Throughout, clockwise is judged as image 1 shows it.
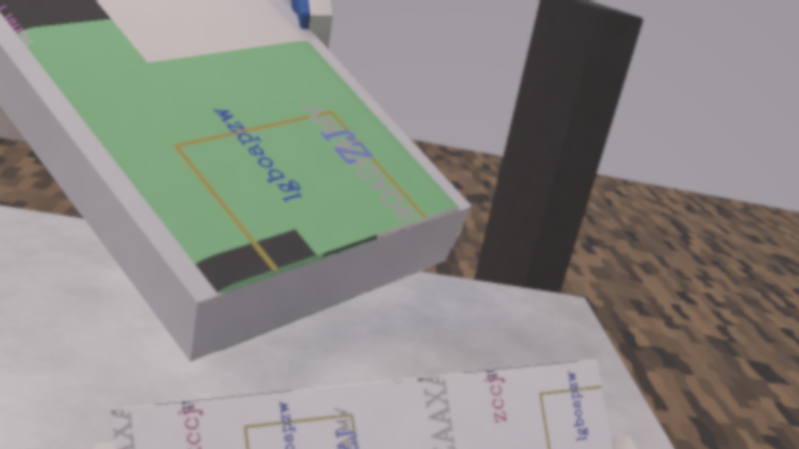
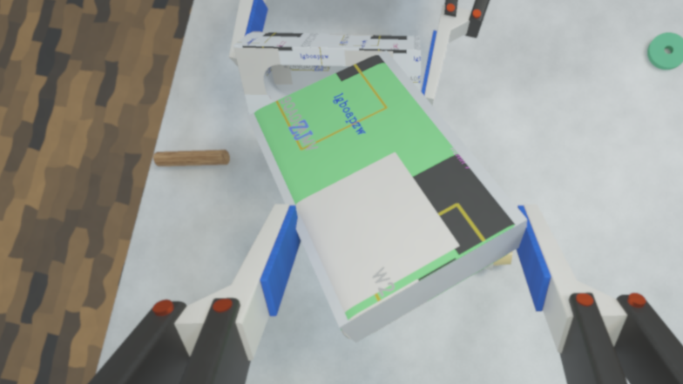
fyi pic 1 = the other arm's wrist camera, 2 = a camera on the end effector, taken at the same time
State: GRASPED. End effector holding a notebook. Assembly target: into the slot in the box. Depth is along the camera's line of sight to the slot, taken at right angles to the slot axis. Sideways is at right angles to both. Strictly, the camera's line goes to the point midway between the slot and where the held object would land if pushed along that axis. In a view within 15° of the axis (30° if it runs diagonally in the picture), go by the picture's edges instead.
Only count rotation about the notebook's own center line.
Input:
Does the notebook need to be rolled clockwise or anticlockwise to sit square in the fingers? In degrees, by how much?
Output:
12° anticlockwise

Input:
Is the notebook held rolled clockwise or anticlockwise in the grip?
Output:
Clockwise
